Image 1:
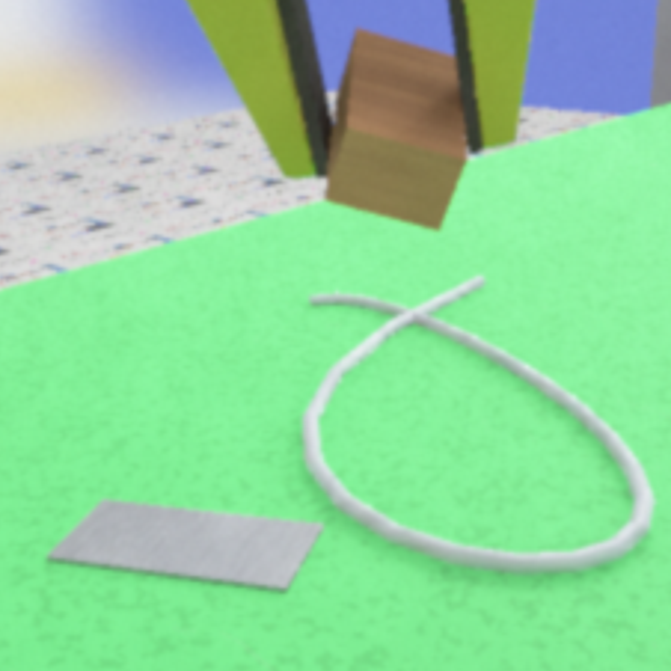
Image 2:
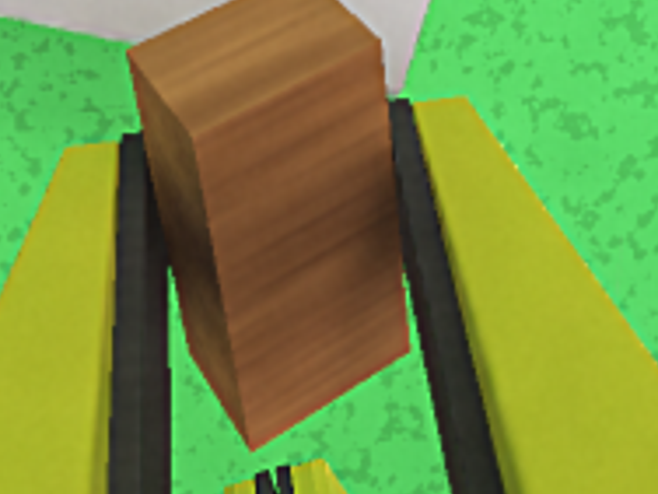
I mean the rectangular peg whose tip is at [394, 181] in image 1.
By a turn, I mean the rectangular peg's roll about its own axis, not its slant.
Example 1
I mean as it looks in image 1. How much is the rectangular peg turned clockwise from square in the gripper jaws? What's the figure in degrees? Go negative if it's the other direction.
27
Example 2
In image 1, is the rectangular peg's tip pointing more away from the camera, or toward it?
toward
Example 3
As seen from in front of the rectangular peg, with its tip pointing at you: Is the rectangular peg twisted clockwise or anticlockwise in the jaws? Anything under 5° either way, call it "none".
clockwise
